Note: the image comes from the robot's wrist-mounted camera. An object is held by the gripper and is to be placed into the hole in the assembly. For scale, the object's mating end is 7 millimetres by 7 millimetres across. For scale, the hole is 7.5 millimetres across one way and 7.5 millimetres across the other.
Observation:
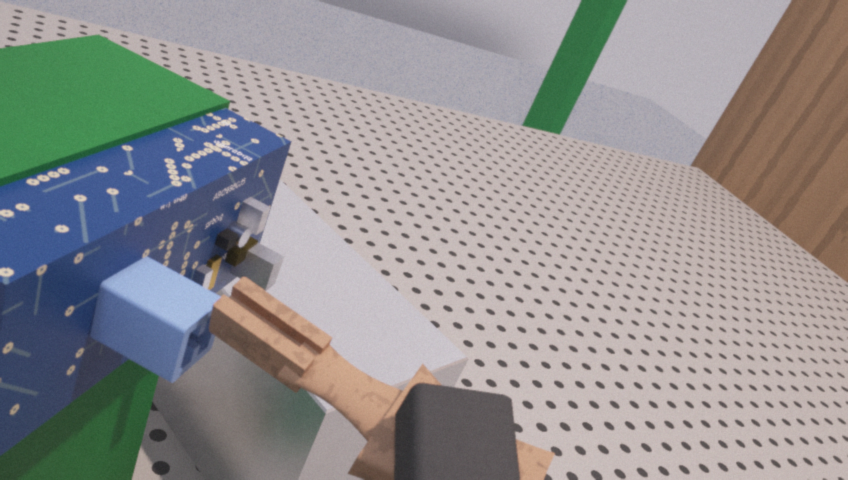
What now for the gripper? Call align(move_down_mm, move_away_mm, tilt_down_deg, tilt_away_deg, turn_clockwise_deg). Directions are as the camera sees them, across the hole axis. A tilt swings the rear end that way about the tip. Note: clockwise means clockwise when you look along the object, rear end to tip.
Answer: align(6.6, 2.5, -6, -1, 18)

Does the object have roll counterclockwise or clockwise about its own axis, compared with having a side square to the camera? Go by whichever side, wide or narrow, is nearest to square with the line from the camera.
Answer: clockwise

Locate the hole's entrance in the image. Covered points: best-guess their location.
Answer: (199, 340)

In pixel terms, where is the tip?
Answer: (225, 303)

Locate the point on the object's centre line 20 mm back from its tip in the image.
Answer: (334, 379)

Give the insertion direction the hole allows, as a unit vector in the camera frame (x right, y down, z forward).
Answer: [-0.88, -0.45, 0.12]

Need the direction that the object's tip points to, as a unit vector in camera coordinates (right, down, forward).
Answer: [-0.83, -0.54, 0.13]

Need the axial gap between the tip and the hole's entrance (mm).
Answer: 1.3

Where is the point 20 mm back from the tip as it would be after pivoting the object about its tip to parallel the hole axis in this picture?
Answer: (341, 366)

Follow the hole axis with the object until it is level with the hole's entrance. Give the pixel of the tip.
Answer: (218, 299)
